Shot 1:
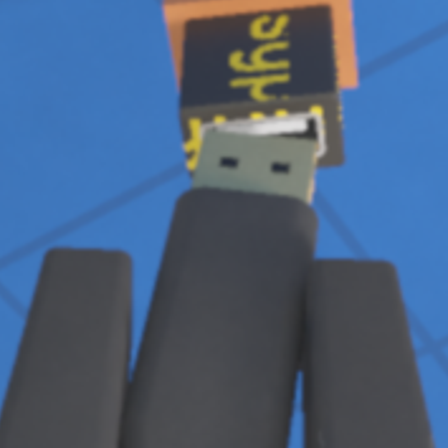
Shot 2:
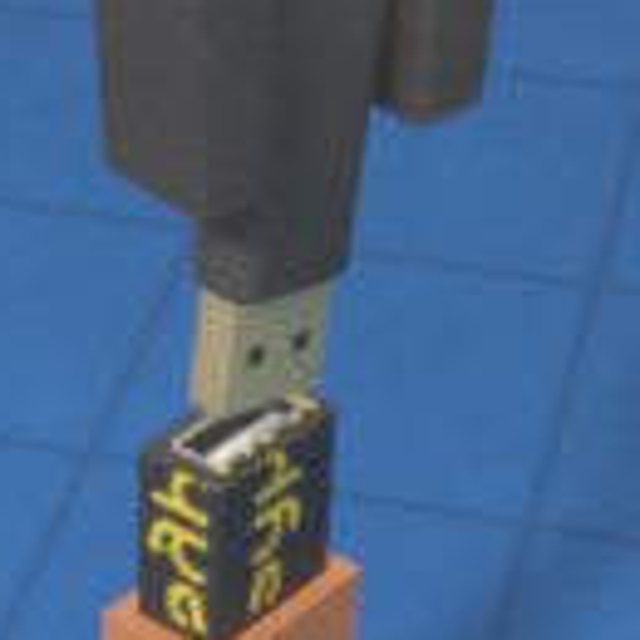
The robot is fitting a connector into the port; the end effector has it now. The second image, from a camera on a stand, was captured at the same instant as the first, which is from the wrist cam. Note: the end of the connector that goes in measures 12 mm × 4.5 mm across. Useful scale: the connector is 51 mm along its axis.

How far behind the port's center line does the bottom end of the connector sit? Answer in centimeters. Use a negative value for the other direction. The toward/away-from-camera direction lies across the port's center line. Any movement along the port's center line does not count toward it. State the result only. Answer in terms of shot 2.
-0.1

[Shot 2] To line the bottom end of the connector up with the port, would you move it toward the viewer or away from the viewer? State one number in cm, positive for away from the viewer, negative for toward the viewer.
+0.1

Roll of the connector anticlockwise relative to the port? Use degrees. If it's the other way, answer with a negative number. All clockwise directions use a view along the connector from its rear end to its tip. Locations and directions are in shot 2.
-10

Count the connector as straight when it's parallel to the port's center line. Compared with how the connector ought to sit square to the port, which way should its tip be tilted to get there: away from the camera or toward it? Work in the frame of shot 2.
Away from the camera

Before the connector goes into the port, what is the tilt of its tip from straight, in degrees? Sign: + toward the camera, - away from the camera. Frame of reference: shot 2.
+5°

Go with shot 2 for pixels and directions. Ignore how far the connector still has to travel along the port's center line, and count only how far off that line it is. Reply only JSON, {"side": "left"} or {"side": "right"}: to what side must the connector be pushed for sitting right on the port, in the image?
{"side": "left"}

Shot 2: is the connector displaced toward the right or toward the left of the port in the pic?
toward the right

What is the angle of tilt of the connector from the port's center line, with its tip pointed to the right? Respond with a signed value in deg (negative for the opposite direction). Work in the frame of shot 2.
-5

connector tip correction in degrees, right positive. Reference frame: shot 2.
5
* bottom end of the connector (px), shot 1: (259, 150)
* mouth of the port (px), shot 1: (262, 139)
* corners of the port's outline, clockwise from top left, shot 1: (203, 127), (316, 116), (320, 151), (209, 163)
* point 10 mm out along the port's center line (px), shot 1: (262, 195)
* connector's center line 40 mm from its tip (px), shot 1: (207, 418)
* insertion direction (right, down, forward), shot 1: [0.03, -0.63, 0.78]
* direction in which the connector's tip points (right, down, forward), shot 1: [0.14, -0.63, 0.77]
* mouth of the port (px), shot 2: (238, 425)
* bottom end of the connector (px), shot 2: (254, 393)
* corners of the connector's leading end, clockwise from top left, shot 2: (187, 400), (286, 365), (320, 387), (220, 422)
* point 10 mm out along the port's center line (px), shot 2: (242, 332)
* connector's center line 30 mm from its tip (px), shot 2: (294, 83)
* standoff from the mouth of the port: 0.4 cm
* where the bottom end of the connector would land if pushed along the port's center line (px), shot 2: (252, 431)
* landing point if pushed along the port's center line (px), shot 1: (259, 128)

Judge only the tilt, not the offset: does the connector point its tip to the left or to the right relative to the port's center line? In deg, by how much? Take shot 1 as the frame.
right, 7 deg

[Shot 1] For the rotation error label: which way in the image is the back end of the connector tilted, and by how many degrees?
Left, 7°
